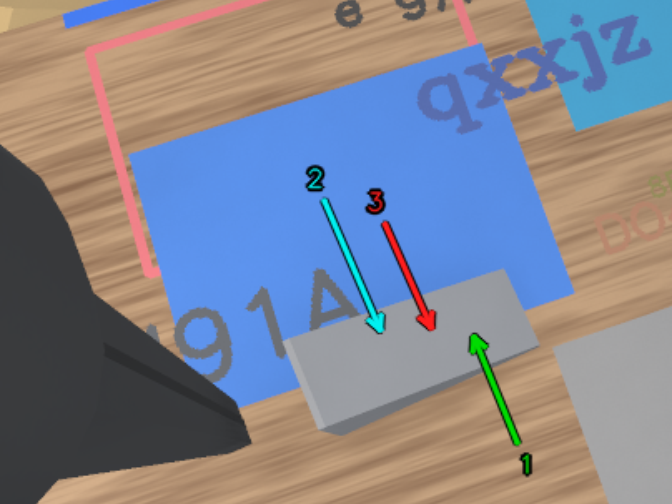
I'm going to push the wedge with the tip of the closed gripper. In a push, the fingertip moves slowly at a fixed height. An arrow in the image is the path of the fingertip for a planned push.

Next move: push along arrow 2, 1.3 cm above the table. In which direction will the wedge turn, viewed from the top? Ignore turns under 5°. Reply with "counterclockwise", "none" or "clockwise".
none
